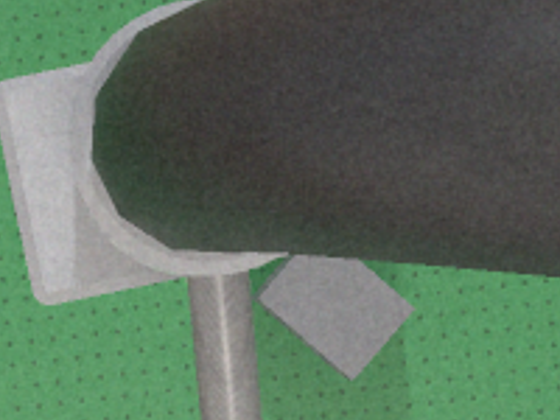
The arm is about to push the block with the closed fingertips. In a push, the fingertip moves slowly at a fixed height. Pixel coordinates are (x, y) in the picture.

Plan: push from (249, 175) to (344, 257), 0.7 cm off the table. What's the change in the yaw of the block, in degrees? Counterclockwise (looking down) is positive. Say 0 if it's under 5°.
-40
